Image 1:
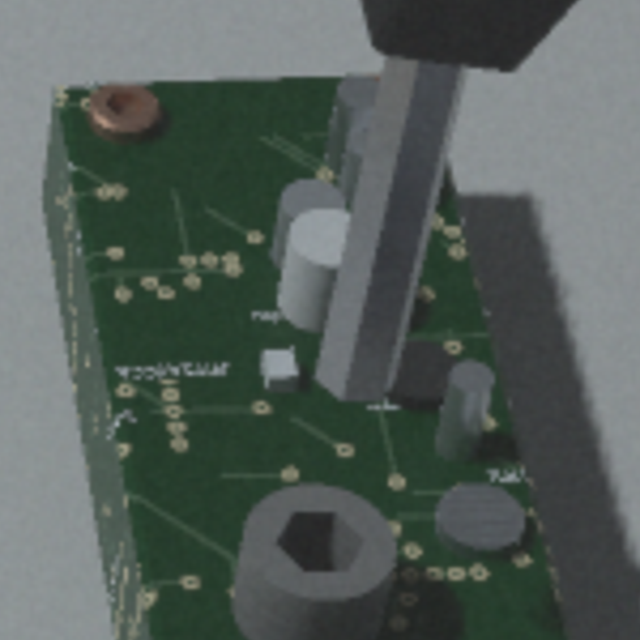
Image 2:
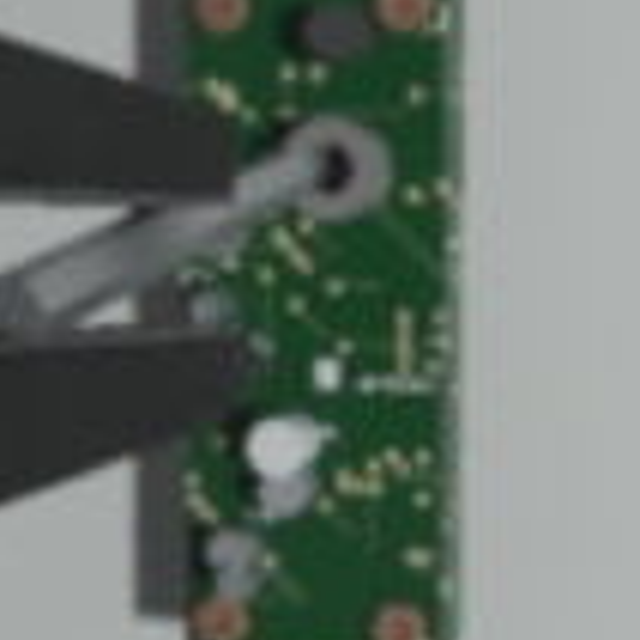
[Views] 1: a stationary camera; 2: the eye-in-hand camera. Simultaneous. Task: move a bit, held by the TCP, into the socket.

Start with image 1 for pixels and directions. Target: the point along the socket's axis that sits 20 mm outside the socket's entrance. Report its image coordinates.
[353, 374]
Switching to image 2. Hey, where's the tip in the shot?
[289, 173]
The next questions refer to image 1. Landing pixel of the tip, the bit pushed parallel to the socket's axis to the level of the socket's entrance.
[323, 535]
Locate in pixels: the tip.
[354, 382]
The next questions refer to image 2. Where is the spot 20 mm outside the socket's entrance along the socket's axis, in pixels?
[288, 167]
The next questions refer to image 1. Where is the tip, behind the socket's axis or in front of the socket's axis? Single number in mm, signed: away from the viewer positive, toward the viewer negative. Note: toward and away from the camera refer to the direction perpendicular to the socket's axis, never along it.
1
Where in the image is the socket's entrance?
[320, 541]
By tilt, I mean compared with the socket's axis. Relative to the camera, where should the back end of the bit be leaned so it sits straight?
Toward the camera
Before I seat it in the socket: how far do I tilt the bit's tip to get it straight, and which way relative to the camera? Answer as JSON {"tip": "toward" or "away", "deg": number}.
{"tip": "away", "deg": 10}
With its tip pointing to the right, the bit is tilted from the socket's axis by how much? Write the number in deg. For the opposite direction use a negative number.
-1
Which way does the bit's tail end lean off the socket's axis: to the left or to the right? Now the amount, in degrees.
1° right
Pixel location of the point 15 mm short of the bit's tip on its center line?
[389, 227]
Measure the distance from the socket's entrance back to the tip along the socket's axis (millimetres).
18
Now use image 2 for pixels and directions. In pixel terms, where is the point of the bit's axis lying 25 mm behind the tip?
[212, 211]
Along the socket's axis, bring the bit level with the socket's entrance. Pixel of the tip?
[325, 173]
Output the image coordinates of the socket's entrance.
[328, 168]
